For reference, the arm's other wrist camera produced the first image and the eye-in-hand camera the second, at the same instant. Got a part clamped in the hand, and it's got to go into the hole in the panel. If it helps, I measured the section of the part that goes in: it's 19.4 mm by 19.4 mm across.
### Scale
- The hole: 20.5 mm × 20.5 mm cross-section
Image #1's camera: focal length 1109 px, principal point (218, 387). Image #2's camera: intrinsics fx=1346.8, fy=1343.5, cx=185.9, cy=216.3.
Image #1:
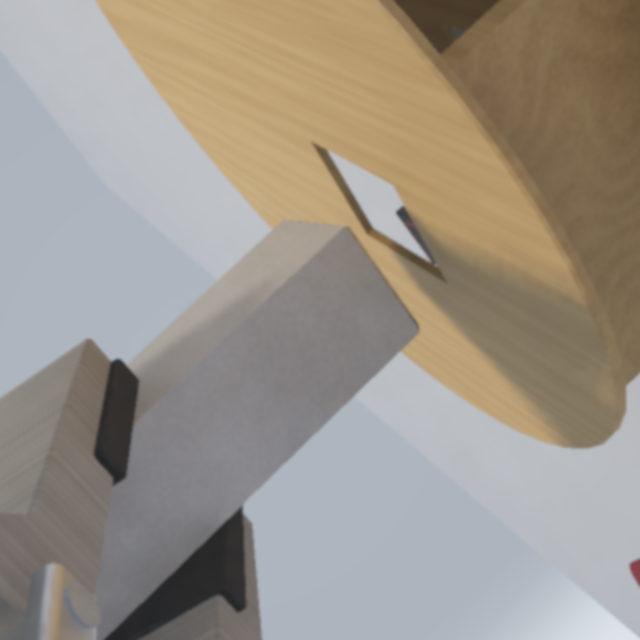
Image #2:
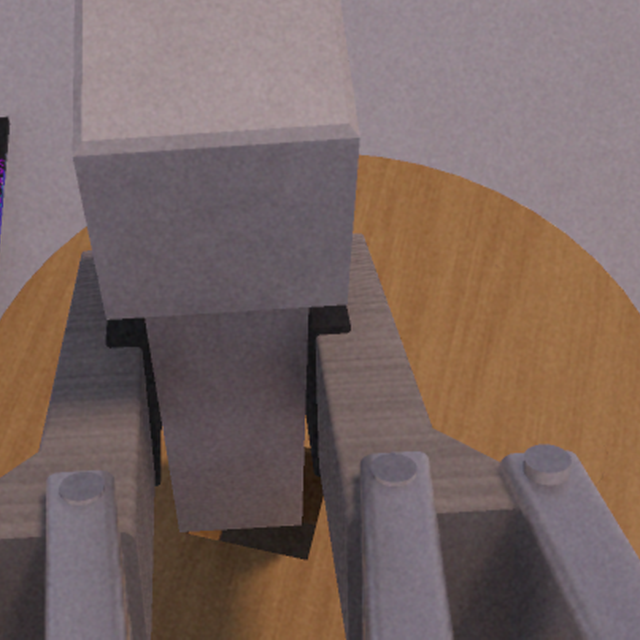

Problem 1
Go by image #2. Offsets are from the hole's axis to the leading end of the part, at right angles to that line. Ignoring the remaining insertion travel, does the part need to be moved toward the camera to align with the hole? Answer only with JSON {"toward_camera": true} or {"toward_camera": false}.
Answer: {"toward_camera": false}
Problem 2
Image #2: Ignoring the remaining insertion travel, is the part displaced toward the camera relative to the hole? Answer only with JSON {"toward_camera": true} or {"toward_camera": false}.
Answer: {"toward_camera": true}
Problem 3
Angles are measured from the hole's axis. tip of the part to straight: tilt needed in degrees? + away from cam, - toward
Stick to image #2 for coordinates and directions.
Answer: -6°
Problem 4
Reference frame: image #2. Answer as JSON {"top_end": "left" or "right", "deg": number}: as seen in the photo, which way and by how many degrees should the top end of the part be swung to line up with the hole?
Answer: {"top_end": "left", "deg": 2}
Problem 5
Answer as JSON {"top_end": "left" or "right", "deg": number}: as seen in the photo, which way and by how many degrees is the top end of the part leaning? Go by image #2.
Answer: {"top_end": "right", "deg": 2}
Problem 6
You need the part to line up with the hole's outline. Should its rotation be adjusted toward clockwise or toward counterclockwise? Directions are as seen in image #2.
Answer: It should be adjusted toward clockwise.
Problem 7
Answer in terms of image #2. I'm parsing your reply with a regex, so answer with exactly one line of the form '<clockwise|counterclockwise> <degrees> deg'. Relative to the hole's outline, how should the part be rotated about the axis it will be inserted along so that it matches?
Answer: clockwise 18 deg
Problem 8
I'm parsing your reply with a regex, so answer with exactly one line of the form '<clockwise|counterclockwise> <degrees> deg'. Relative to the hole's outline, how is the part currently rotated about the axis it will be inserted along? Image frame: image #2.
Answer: counterclockwise 18 deg
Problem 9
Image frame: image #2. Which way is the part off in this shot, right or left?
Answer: It's off to the left.
